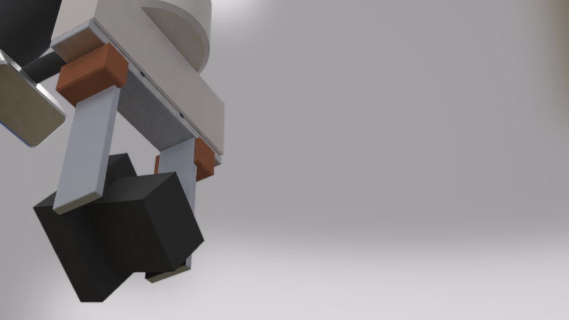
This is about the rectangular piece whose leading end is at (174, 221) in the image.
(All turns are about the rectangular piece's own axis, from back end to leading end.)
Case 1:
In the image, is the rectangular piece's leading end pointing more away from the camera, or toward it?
toward
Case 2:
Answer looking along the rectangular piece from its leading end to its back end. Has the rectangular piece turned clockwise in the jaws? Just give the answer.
yes
